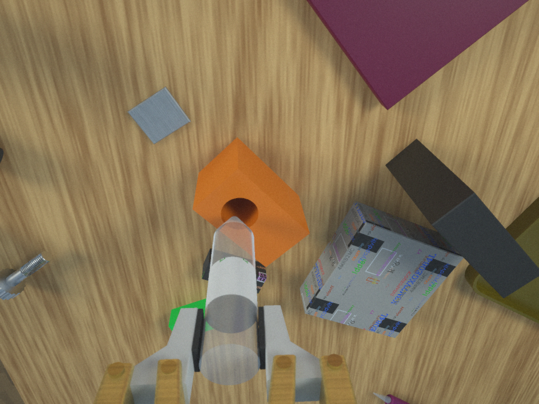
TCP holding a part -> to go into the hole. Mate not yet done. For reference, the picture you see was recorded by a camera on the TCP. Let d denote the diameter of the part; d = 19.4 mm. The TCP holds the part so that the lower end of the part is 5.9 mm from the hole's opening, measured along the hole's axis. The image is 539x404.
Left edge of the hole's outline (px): (220, 214)
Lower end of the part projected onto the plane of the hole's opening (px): (234, 214)
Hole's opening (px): (239, 214)
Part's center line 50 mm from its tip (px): (232, 284)
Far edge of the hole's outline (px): (239, 229)
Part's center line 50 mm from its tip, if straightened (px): (234, 287)

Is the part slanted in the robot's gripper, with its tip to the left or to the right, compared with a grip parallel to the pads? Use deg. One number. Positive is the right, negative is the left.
-1
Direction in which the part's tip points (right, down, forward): [-0.06, -0.48, 0.88]

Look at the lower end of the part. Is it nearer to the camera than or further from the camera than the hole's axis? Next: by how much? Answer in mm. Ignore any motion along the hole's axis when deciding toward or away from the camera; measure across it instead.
0 mm

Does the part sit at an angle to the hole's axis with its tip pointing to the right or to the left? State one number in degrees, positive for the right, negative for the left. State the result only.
1

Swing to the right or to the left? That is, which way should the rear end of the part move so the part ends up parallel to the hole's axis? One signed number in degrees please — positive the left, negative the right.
-1

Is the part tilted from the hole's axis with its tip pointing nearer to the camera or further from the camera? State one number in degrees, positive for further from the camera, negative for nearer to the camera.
2
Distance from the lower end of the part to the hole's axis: 3 mm
